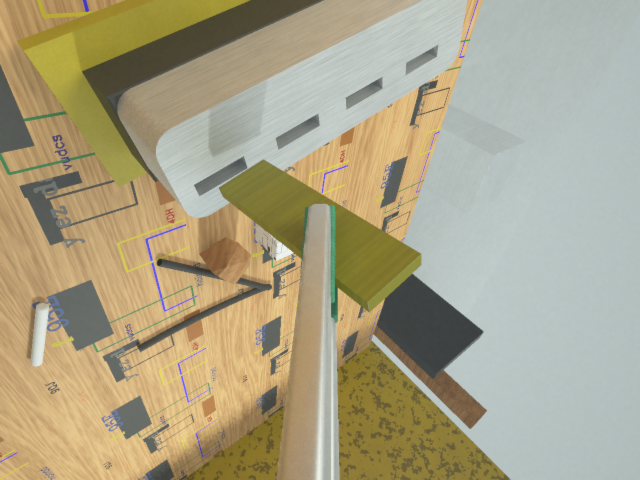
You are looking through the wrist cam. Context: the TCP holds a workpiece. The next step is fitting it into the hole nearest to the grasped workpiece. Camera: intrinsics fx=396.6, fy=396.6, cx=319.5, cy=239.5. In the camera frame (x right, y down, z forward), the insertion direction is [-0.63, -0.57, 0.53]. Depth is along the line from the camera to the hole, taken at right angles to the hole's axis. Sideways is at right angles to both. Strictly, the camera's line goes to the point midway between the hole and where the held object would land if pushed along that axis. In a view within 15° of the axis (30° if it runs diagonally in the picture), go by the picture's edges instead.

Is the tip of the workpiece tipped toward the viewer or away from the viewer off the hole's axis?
away
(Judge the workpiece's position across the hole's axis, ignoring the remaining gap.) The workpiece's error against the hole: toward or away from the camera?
Away
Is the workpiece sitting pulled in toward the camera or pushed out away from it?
Pushed out away from the camera, 1.7 mm.
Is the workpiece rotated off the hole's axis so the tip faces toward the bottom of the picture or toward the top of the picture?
down
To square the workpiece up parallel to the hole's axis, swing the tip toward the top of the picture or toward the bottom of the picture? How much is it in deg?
up, 5°
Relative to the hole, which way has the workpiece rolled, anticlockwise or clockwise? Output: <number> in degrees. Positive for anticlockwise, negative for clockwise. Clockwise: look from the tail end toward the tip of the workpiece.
0
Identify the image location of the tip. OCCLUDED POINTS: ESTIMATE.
[243, 177]
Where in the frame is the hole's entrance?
[221, 176]
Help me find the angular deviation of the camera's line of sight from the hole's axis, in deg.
42°
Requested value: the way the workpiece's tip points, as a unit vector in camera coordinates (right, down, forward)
[-0.65, -0.46, 0.61]
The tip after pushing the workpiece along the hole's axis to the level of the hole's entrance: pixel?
[233, 168]
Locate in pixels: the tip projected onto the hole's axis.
[231, 185]
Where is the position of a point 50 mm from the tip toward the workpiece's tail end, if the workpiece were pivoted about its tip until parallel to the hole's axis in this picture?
[312, 240]
